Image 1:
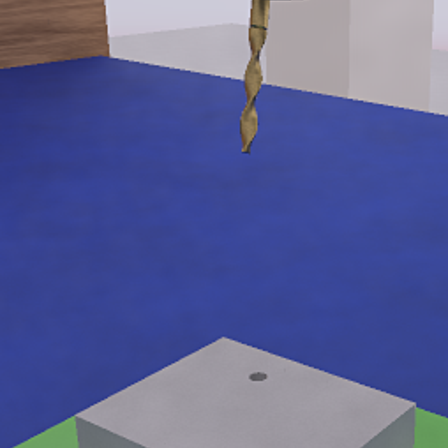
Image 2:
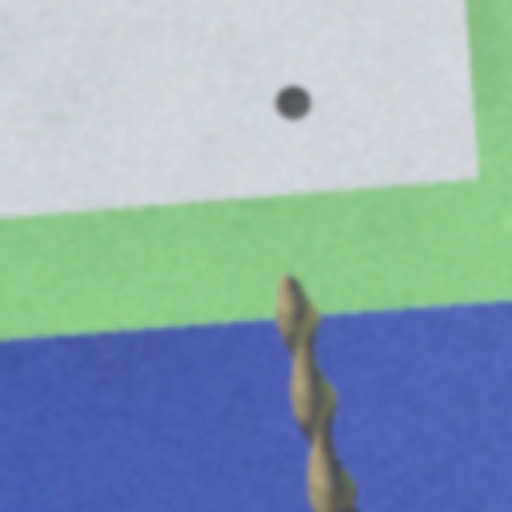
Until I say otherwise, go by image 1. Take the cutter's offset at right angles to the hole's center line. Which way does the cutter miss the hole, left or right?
left
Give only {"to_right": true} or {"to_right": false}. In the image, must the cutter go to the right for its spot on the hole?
{"to_right": true}
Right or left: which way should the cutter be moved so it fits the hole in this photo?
right
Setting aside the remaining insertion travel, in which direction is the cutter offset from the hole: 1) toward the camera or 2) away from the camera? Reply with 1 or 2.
2
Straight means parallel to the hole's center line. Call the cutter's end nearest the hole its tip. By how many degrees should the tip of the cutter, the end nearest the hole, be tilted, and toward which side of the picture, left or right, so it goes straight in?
7° to the right
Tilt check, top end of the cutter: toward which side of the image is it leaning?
Right
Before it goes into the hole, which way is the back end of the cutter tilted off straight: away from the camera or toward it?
The back end is tilted 21° away from the camera.
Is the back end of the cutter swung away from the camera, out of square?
Yes
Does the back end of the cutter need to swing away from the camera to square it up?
No
